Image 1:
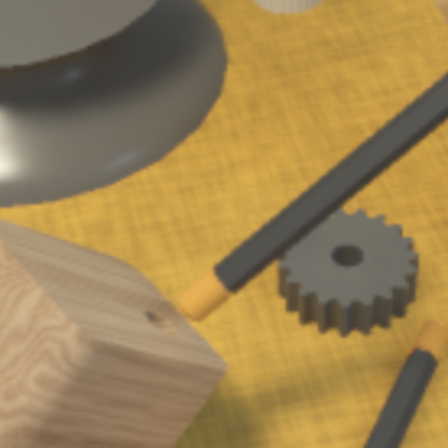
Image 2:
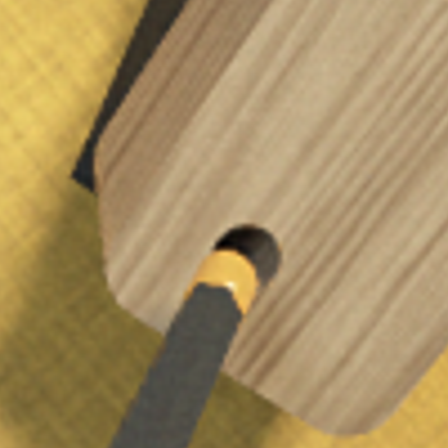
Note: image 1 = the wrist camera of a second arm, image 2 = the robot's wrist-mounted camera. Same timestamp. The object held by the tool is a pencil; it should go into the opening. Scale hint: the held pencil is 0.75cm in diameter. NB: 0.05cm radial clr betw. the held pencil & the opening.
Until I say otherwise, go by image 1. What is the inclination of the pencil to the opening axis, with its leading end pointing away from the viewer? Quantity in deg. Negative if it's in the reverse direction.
+2
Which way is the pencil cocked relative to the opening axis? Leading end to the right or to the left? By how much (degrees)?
left, 15 degrees
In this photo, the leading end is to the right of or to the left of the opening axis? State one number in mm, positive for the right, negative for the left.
+3
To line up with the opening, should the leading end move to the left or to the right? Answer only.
left
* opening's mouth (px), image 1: [162, 323]
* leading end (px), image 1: [186, 311]
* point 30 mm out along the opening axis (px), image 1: [242, 209]
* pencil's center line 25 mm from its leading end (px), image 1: [275, 237]
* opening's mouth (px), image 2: [245, 260]
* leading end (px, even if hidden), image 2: [226, 279]
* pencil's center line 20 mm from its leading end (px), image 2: [196, 342]
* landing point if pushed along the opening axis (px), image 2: [222, 263]
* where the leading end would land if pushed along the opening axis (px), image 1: [173, 330]
